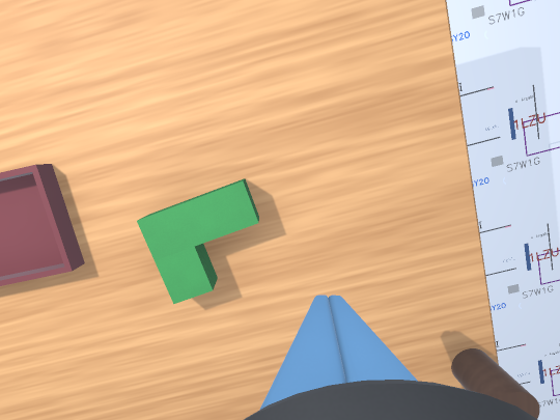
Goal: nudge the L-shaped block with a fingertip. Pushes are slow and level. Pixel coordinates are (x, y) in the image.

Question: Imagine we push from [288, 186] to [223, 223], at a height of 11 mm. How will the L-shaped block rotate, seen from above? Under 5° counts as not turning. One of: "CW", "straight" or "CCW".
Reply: straight
